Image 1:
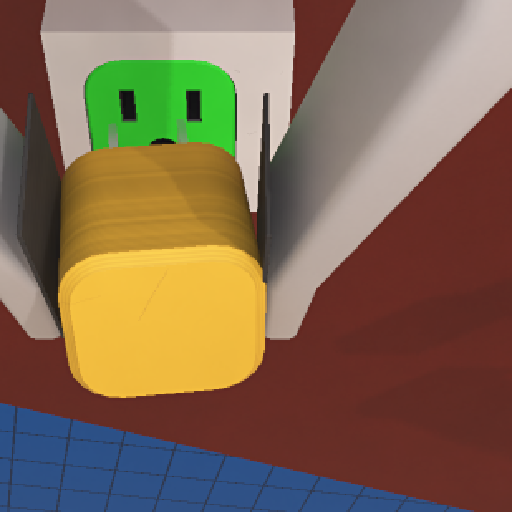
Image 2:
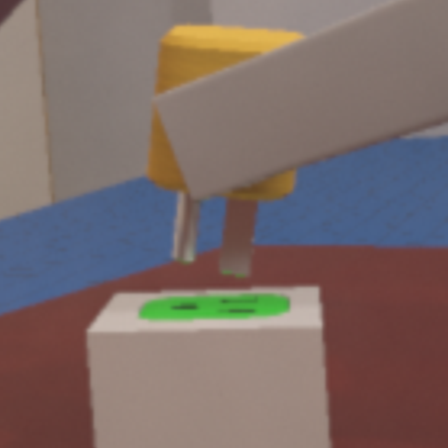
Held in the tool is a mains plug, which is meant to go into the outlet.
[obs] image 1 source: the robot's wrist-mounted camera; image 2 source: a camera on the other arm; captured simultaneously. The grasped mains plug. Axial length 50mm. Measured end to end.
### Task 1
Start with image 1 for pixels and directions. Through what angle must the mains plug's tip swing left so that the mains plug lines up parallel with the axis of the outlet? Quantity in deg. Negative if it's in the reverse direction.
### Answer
-5

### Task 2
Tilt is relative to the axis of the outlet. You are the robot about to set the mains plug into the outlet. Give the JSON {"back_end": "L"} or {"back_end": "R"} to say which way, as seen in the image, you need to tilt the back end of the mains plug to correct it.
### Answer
{"back_end": "L"}

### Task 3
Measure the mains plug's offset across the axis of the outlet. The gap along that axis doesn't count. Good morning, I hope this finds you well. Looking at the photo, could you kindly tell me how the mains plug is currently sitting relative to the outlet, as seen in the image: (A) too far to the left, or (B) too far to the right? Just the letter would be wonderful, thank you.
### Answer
A

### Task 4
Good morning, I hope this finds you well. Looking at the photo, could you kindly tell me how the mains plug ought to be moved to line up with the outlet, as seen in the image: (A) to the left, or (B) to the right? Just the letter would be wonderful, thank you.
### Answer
B

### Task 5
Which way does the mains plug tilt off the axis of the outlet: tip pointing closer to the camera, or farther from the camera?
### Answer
farther

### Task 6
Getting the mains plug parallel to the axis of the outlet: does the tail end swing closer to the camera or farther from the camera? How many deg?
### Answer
farther, 11°
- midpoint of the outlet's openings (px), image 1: (162, 126)
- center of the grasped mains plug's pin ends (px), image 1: (149, 159)
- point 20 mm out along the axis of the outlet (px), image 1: (158, 198)
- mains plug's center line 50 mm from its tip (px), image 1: (165, 332)
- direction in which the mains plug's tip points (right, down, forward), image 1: [-0.11, -0.67, 0.73]
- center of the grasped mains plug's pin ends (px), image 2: (210, 263)
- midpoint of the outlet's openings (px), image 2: (213, 306)
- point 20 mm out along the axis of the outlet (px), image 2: (206, 215)
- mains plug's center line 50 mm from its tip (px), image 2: (236, 35)
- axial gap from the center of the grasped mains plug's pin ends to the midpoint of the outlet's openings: 9 mm
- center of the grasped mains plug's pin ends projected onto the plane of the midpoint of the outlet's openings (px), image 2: (213, 304)
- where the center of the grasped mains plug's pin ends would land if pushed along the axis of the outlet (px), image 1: (151, 126)

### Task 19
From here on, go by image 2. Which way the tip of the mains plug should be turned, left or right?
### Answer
It should be turned to the right.

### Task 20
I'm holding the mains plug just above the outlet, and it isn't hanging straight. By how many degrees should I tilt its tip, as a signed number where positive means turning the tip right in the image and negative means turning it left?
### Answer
10°

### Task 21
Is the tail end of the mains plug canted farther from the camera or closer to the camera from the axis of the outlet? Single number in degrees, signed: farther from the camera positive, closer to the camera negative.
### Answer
-7

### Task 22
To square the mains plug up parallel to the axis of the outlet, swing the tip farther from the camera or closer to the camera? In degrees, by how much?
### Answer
closer, 7°
